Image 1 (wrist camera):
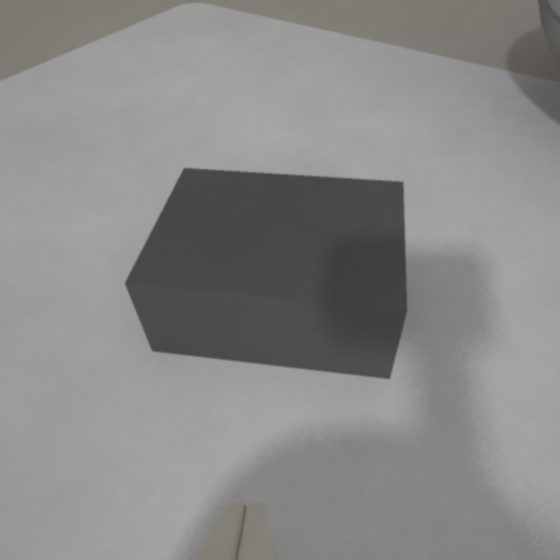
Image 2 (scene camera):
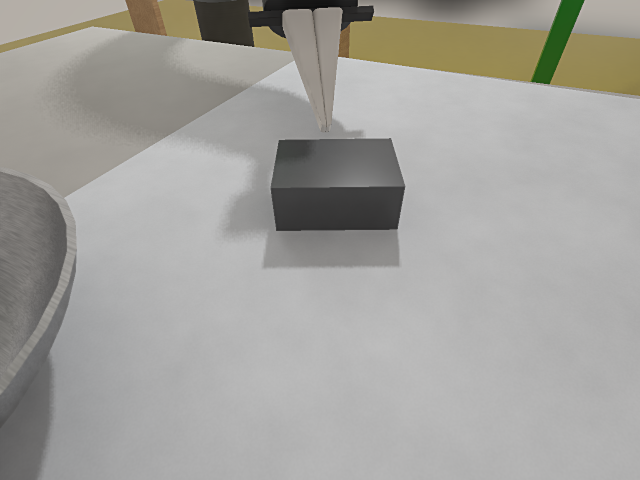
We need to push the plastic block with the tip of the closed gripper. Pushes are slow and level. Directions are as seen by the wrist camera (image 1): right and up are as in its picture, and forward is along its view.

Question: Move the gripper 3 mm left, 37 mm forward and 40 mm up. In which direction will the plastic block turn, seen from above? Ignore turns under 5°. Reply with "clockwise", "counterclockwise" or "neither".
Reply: clockwise
